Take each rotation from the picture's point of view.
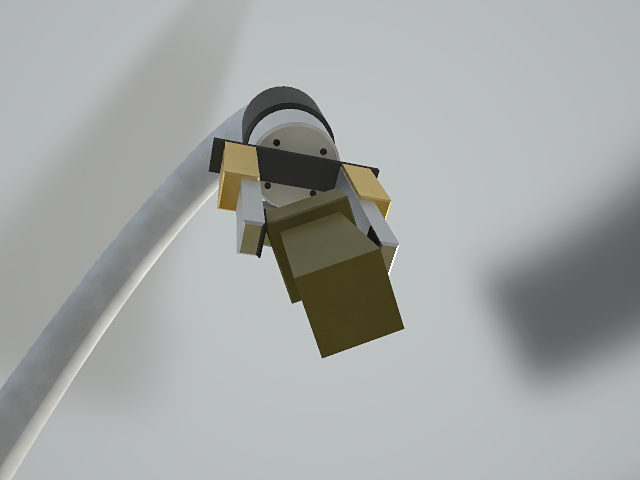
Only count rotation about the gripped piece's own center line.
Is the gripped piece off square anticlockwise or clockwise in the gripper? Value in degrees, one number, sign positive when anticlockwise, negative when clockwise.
29.0
